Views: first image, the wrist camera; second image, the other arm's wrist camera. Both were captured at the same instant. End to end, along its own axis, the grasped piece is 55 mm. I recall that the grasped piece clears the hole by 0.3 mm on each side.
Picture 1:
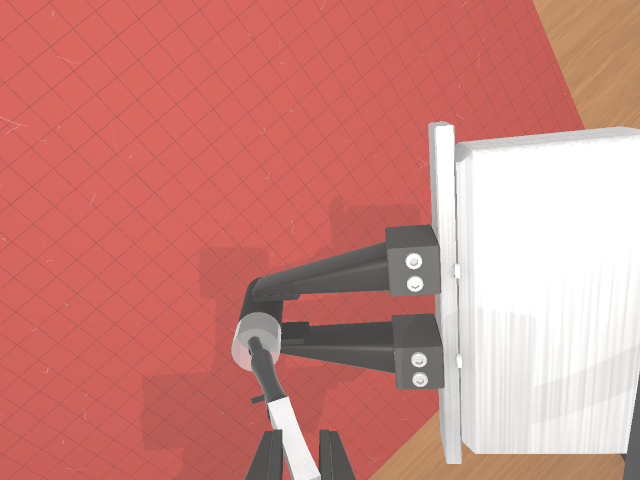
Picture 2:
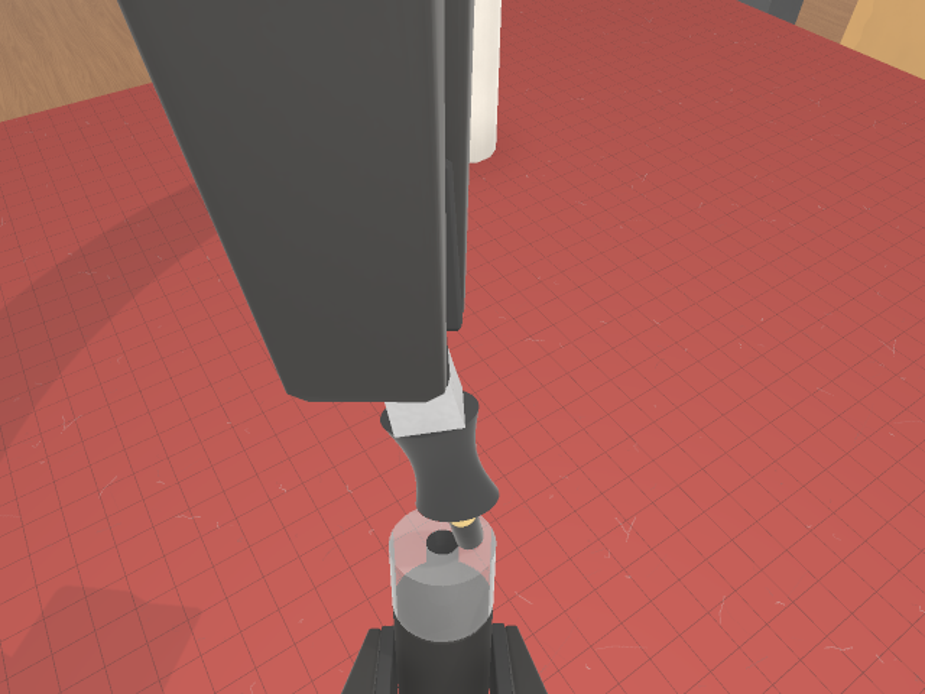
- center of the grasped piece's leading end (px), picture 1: (254, 341)
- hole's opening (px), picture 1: (255, 350)
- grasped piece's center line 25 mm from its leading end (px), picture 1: (274, 396)
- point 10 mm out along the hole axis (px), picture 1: (253, 367)
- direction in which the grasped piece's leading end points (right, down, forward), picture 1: [-0.35, -0.41, 0.84]
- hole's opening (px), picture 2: (442, 541)
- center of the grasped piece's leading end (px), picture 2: (469, 536)
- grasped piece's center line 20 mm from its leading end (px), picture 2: (445, 462)
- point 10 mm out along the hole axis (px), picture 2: (442, 490)
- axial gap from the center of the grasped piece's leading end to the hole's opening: 0.11 cm
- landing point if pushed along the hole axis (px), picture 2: (469, 542)
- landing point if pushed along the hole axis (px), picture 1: (254, 339)
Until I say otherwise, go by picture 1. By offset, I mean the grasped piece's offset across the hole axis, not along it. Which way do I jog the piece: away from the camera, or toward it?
away
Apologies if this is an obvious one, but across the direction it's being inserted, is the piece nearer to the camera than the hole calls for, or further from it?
nearer
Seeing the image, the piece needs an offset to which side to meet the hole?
The right
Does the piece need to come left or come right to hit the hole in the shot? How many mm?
Right, 1.0 mm
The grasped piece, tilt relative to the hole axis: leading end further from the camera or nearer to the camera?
nearer
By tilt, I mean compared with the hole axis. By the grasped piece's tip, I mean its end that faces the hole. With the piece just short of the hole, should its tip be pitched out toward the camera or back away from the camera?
Back away from the camera
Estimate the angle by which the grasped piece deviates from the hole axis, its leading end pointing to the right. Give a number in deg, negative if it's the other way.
-19
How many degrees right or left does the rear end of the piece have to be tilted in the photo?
19° left.
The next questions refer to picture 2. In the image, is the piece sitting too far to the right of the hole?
Yes
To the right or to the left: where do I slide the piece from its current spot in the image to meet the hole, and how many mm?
To the left, 4.0 mm
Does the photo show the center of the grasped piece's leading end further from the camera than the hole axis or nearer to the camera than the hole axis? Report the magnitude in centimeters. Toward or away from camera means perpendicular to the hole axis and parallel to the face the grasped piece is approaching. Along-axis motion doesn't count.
0.00 cm
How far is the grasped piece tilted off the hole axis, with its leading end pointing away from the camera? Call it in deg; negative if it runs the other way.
17
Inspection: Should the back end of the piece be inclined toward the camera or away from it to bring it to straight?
The back end should be inclined 17° away from the camera.
